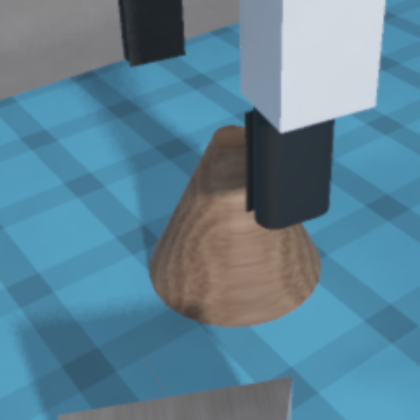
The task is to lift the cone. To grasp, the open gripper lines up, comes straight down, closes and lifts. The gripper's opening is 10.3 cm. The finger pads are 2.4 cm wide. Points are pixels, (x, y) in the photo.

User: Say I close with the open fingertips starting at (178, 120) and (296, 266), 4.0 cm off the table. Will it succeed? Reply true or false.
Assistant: true
